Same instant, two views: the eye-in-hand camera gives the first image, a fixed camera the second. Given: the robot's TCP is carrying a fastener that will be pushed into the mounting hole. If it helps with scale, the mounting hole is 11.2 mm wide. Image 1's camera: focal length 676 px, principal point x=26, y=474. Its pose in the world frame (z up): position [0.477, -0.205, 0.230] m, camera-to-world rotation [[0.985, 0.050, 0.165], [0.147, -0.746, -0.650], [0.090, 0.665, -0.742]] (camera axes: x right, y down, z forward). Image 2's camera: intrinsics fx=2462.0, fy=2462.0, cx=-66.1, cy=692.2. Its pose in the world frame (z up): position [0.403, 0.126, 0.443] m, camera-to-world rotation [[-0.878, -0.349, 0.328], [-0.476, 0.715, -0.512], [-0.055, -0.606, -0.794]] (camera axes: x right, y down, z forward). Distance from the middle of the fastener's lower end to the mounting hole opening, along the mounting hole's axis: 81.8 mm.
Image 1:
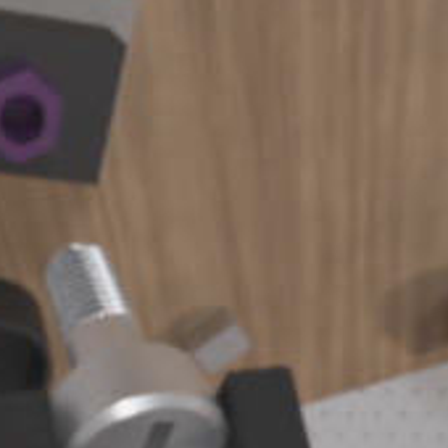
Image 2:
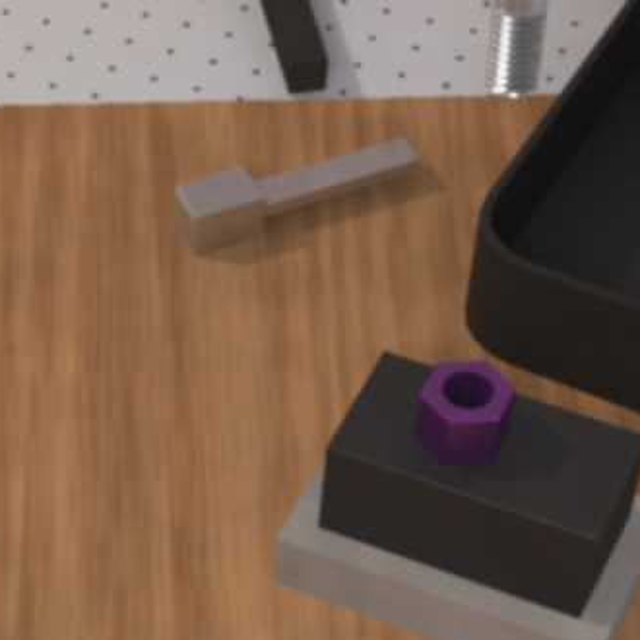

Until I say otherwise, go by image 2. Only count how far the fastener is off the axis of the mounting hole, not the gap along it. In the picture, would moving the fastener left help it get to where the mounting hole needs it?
No
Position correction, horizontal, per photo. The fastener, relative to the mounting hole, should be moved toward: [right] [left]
Right
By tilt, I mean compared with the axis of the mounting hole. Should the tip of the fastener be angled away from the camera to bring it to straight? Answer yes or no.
yes
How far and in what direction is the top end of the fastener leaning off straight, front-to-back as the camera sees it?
7° away from the camera
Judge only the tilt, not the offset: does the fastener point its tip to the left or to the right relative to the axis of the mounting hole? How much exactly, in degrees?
Right, 3°
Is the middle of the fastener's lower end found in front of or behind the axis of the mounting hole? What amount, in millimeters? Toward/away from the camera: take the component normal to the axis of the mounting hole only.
Behind, 0.1 mm
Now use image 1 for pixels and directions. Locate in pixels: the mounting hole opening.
x=21, y=119
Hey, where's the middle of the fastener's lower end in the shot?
x=77, y=272
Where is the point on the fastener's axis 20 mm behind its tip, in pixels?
x=108, y=358
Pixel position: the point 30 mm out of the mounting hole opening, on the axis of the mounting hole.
x=34, y=160
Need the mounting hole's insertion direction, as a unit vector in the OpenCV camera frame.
[-0.09, -0.66, 0.74]
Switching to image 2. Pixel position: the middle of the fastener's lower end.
x=512, y=84
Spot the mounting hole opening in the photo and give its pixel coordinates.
x=468, y=390
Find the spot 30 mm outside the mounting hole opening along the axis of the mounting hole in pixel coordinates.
x=485, y=287
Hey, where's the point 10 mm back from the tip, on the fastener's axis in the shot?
x=517, y=37
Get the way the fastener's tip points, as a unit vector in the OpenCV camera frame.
[0.07, 0.71, 0.70]
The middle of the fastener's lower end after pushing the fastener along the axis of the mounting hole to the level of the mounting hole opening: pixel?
x=462, y=389
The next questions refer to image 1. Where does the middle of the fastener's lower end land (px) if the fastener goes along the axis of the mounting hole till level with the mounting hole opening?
x=26, y=119
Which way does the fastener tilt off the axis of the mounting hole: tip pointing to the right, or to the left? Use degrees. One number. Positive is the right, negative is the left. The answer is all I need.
-1
